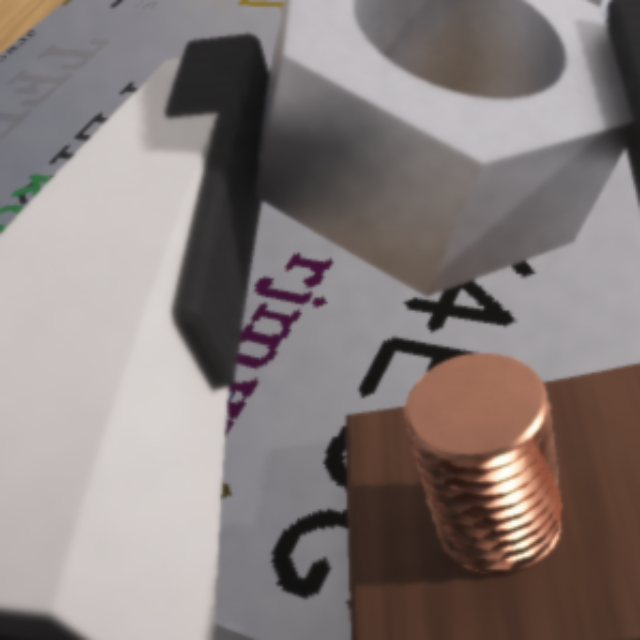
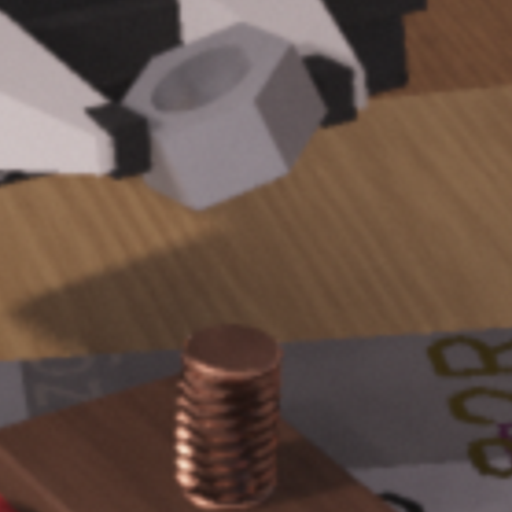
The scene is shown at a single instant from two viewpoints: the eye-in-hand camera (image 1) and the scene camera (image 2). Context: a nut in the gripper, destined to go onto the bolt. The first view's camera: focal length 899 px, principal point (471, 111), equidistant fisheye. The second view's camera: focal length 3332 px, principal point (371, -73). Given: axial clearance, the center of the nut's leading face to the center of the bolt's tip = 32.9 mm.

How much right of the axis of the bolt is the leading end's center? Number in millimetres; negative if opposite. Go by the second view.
-0.3

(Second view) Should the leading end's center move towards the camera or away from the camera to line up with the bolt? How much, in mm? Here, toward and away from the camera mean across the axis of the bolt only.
Towards, 2.1 mm

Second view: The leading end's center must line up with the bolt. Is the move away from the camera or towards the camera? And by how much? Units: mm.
Towards, 2.1 mm

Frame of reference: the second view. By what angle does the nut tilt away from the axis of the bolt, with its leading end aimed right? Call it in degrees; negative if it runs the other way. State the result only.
26

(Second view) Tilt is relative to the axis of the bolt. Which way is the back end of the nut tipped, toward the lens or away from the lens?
Toward the lens

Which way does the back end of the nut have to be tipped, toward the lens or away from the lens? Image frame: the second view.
Away from the lens
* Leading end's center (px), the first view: (414, 158)
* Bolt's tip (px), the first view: (475, 401)
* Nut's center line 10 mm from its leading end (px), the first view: (448, 64)
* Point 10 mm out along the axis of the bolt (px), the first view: (462, 336)
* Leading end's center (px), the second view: (238, 150)
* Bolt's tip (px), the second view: (232, 347)
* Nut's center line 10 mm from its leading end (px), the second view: (211, 98)
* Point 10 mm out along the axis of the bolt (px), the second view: (234, 290)
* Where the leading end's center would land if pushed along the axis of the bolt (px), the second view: (230, 340)
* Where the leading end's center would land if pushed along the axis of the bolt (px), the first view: (468, 416)
